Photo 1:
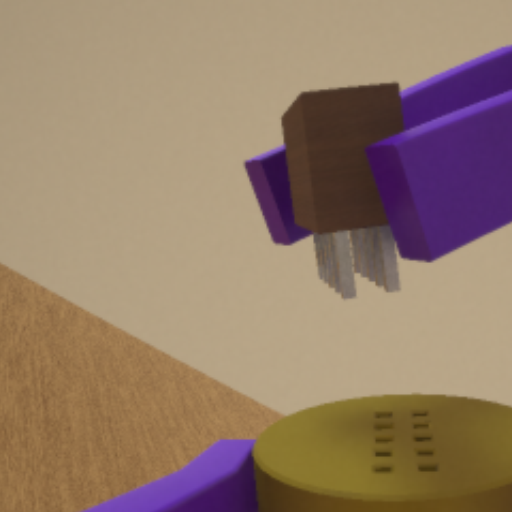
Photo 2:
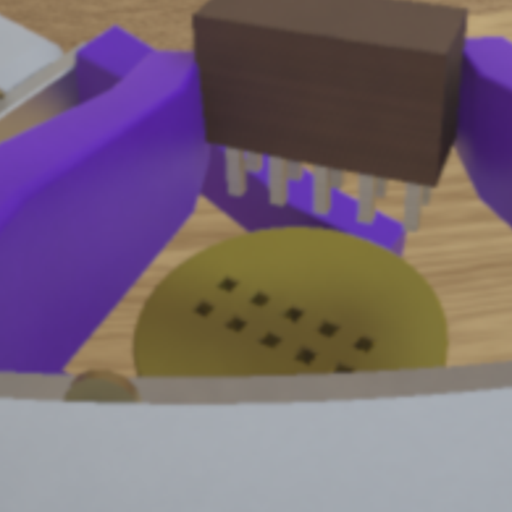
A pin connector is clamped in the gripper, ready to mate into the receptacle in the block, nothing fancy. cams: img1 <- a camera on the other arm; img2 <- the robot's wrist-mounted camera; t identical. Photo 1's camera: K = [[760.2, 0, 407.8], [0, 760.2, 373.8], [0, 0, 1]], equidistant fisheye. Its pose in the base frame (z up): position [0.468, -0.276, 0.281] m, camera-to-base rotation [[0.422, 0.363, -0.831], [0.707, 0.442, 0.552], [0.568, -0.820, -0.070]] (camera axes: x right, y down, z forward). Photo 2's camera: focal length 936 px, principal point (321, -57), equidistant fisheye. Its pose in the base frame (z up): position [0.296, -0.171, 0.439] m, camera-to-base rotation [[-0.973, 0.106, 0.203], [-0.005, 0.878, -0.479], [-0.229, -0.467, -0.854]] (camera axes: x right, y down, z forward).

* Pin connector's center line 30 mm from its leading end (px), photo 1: (336, 133)
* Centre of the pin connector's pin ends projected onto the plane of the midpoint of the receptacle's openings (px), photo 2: (333, 310)
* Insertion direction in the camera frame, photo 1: [0.02, 0.97, 0.25]
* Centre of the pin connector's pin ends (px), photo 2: (329, 197)
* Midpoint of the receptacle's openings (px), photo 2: (281, 325)
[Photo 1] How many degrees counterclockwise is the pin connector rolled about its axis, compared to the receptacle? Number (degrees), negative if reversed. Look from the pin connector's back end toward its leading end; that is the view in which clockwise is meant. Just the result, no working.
12
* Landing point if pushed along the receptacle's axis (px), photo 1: (361, 428)
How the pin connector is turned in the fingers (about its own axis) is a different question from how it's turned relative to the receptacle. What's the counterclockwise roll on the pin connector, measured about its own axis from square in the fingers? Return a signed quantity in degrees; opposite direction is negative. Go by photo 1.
-21
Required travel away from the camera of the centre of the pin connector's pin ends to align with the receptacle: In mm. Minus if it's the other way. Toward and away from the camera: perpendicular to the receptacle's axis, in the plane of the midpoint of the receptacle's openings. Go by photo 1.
-7
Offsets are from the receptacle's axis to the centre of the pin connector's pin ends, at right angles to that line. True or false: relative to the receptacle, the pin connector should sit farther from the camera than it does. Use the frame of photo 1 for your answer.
False
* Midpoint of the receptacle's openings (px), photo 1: (403, 438)
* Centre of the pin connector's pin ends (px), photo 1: (355, 283)
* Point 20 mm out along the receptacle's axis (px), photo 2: (275, 254)
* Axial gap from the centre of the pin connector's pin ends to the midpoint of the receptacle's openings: 30 mm
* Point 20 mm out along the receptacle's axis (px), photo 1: (400, 340)
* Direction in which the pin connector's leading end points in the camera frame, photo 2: [0.00, 0.94, 0.35]
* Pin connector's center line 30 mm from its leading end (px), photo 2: (331, 48)
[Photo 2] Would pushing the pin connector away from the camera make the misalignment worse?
Yes
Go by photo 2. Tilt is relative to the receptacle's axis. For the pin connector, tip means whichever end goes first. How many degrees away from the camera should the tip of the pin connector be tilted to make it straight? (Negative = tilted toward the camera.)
5°
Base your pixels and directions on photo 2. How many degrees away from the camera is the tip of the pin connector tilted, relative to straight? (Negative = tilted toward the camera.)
-5°
